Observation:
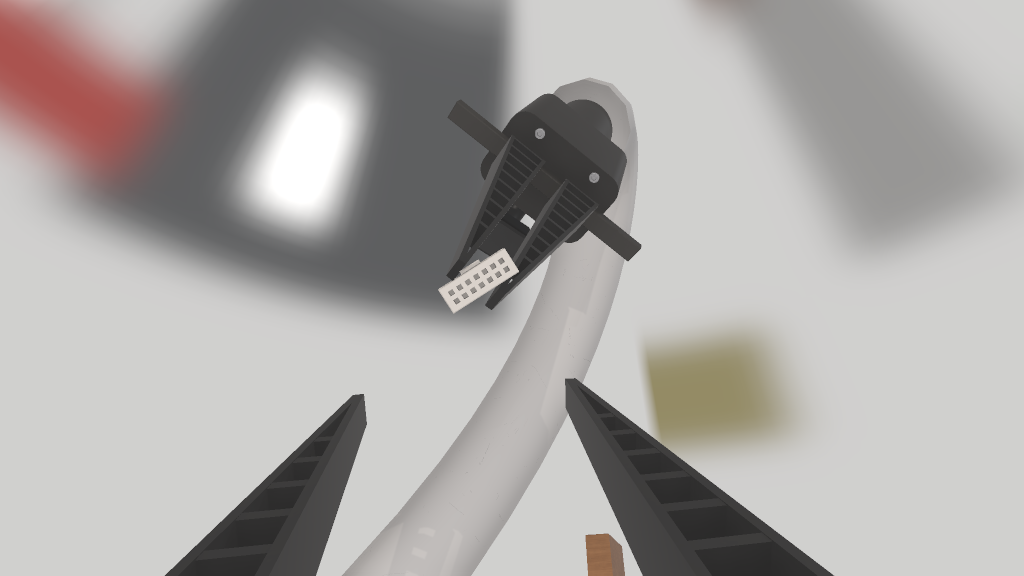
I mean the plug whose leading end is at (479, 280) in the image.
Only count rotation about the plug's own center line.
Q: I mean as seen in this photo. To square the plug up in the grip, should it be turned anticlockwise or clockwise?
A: Anticlockwise
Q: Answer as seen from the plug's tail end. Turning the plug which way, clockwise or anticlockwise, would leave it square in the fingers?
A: Clockwise
